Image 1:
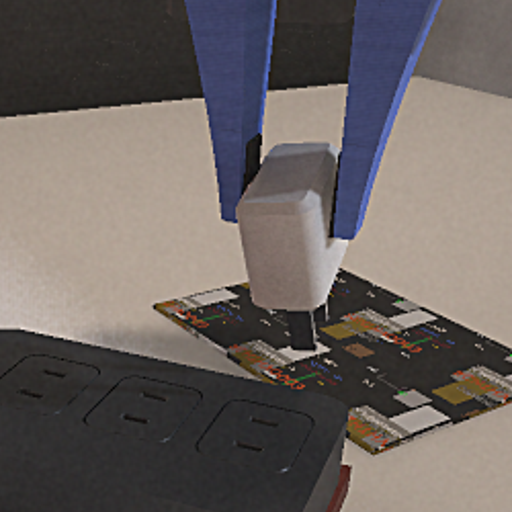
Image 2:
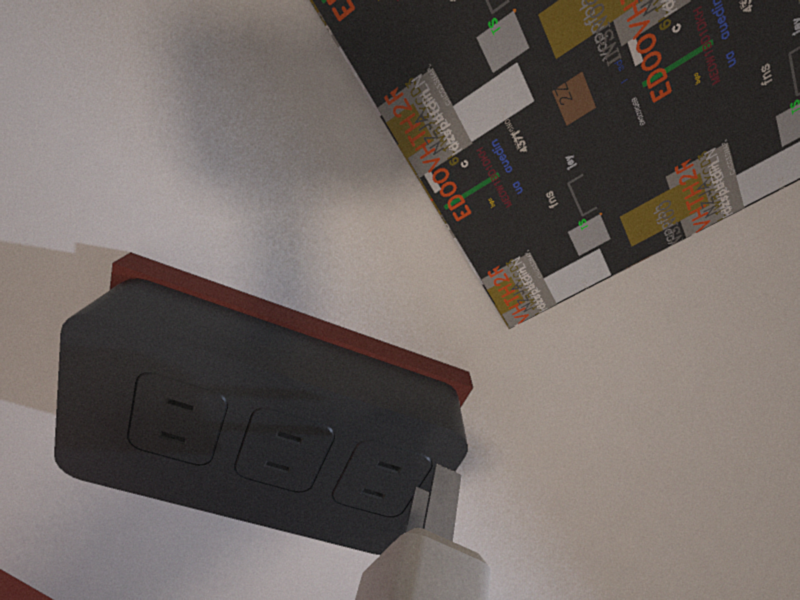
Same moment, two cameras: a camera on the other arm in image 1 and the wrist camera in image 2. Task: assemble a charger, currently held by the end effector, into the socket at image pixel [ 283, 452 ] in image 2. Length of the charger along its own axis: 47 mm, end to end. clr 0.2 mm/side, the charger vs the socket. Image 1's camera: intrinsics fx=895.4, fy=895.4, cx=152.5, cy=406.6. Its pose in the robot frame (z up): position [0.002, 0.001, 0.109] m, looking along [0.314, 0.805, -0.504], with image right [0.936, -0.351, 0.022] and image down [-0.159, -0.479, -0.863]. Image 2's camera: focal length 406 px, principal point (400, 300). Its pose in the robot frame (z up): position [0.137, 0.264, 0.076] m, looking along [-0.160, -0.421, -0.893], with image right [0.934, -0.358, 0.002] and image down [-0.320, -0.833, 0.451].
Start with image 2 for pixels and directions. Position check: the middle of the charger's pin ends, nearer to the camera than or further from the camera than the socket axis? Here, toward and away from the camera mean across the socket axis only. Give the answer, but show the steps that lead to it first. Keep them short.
Image 2: tip at (437, 481), socket at (283, 452)
Image 1: tip at (310, 335), socket at (144, 407)
Let g be the gap along the axis, d the offset away from image 2's camera, and s the offset to the right in image 2
s ≈ 41.0 mm
In image 2 it looks -2.2 mm out along the axis: 0.76 g + 0.64 d - 0.14 s = -2.2
In image 1 it looks 19.6 mm out along the axis: 0.86 g - 0.5 d - 0.07 s = 19.6
Solving: g = 17.4 mm, d = -15.1 mm
Answer: Nearer
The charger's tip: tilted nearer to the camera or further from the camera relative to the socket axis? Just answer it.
Nearer
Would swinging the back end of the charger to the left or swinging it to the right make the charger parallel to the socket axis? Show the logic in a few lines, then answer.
Tip at (437, 481)
20 mm back along its center line: (420, 572)
If it were straight, that would be at (445, 567)
The difference has a component of 21.3 px to the left
At about 4.94 px/mm, that's 21.3 / 4.94 = 4.3 mm
Its back end leans asin(4.3 / 20) = 12° that way, so its tip points to the right
Answer: Right
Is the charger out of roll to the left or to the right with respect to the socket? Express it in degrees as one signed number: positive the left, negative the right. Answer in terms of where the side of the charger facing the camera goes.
1
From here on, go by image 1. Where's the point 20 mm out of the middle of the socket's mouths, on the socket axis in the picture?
(145, 337)
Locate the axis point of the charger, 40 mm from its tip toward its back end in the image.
(291, 197)
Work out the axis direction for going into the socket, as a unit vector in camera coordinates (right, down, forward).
[-0.02, 0.86, 0.50]
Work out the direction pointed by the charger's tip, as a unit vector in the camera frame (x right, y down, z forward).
[0.22, 0.75, 0.63]
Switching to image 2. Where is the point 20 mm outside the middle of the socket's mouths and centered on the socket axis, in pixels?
(262, 516)
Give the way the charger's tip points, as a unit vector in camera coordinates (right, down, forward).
[0.24, -0.58, 0.78]
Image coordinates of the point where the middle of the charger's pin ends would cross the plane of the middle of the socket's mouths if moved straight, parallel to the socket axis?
(431, 428)
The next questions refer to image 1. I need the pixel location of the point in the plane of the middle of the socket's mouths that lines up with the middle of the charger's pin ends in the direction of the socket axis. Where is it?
(303, 393)
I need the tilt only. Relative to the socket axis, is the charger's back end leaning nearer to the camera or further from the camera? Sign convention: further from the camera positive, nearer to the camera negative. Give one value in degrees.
-11
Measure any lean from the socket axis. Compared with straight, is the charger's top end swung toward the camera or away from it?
The top end is swung toward the camera.
